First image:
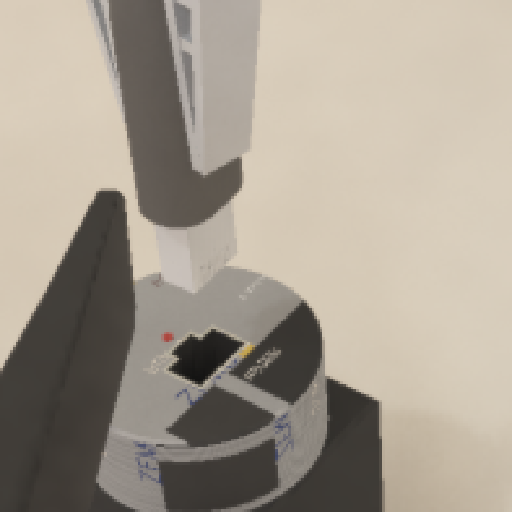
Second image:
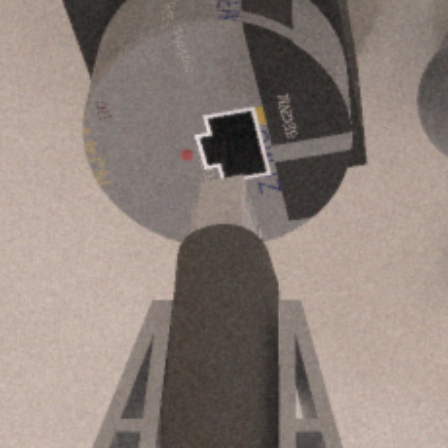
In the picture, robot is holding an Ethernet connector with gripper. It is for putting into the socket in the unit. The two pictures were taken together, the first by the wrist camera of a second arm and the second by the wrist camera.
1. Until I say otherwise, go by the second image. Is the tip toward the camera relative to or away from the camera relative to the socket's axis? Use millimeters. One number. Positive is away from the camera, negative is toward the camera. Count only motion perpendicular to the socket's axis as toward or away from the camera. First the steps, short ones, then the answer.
The second image: tip at (231, 208), socket at (237, 145)
The first image: tip at (200, 267), socket at (206, 356)
Let g be the gap along the axis, d the offset away from the second image's camera, and s the offset to the right in the second image
s ≈ -0.5 mm
In the second image it looks 9.4 mm out along the axis: 0.56 g + 0.83 d = 9.4
In the first image it looks 14.6 mm out along the axis: 0.73 g - 0.35 d - 0.59 s = 14.6
Solving: g = 18.9 mm, d = -1.4 mm
Answer: -1.4
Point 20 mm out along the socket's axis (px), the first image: (194, 267)
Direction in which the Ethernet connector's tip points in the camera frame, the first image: [0.02, 0.75, 0.66]
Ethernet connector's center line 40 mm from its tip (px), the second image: (224, 399)
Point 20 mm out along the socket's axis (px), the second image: (234, 219)
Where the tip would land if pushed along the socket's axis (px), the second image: (234, 138)
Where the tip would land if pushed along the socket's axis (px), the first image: (211, 351)
